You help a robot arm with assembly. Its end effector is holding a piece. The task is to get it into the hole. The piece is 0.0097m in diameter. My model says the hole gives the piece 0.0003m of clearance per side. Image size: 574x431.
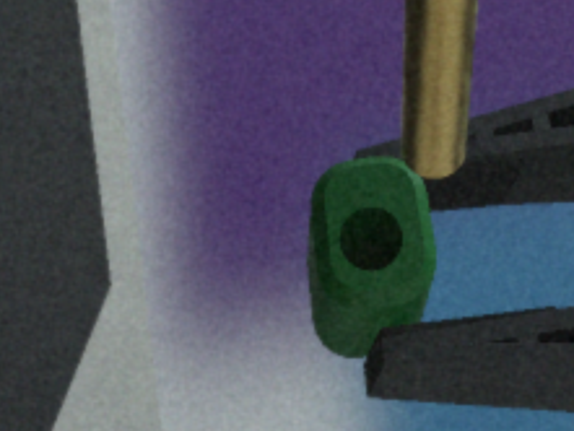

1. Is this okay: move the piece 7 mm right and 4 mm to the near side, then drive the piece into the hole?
Not yet. That move goes the wrong way. Tilt the piece's rear end 5° right and 8° to the near side, pivoting on its tip. Shift the piece 7 mm left and 4 mm to the near side. Then slide it straight in.
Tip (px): (433, 149)
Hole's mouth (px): (371, 238)
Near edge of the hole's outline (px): (364, 270)
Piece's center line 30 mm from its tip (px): (440, 17)
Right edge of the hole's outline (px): (402, 244)
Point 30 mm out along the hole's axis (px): (384, 157)
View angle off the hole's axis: 22°
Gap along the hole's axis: 27 mm
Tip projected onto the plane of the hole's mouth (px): (416, 222)
